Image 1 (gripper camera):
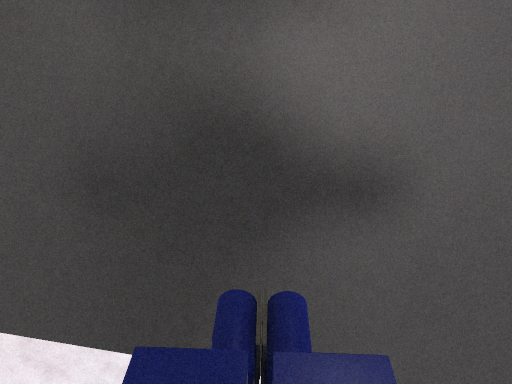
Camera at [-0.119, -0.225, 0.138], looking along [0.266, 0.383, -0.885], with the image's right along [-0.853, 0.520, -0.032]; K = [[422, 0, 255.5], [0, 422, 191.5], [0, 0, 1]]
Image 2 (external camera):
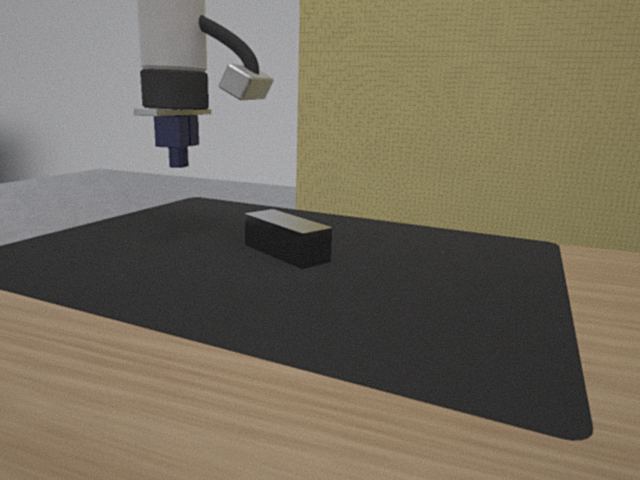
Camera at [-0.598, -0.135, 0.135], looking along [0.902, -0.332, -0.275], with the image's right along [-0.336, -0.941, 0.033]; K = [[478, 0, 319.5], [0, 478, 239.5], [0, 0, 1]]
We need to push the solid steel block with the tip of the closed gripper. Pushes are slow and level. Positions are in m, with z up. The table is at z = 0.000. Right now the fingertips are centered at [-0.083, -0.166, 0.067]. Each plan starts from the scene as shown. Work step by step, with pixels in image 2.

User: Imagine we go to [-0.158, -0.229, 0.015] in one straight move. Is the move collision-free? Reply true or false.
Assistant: Path of the gripper's tip: [179, 166] to [254, 229]
Height above the table: 0.067 m to 0.015 m
After 0.094 m, a finger hits the solid steel block at [245, 213].
Answer: false

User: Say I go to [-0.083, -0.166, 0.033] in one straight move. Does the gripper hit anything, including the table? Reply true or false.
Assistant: Path of the gripper's tip: [179, 166] to [180, 199]
Height above the table: 0.067 m to 0.033 m
Nothing is in the way.
Answer: false

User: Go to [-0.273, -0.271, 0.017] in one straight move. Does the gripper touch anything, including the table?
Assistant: Path of the gripper's tip: [179, 166] to [339, 261]
Height above the table: 0.067 m to 0.017 m
After 0.158 m, a finger hits the solid steel block at [289, 228].
Answer: Yes

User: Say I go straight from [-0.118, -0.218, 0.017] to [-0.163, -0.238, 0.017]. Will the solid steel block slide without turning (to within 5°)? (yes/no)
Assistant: Center of mass: [286, 236]
Path: [235, 218] to [265, 228]
The line of the push goes through the center of mass.
That leaves almost no lever to turn it.
Answer: yes

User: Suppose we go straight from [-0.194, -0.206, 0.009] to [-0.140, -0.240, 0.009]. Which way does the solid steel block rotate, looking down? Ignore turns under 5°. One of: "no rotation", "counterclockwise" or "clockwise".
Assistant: Center of mass: [286, 236]
Path: [238, 248] to [261, 230]
Looking along the push, its line passes 0.036 m left of the center of mass.
Pushing on the left turns it clockwise.
Answer: clockwise

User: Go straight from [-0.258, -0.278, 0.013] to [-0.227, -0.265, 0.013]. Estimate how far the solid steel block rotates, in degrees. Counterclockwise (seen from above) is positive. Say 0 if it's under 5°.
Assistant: Center of mass: [286, 236]
Path: [340, 259] to [313, 249]
Looking along the push, its line passes 0.001 m left of the center of mass.
That leaves almost no lever to turn it.
Answer: 0
